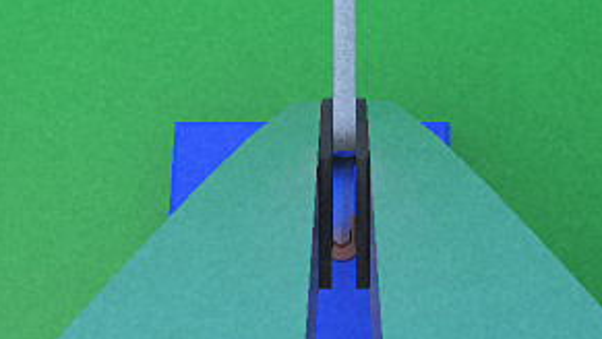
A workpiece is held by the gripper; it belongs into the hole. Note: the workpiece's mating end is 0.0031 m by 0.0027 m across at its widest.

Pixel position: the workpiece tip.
(341, 234)
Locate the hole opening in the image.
(341, 235)
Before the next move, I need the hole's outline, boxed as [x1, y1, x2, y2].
[332, 224, 351, 246]
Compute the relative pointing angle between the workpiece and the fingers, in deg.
32°
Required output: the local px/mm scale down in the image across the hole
6.6
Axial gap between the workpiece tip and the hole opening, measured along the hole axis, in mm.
Can't tell exactly from nearly end-on: probably 0 to 6 mm. A look from the side would settle it.
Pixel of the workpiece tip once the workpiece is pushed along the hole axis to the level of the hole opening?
(341, 236)
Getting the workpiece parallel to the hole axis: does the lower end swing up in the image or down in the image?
up
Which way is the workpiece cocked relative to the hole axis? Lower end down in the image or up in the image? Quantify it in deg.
down, 3°
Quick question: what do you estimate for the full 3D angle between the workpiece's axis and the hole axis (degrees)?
3°
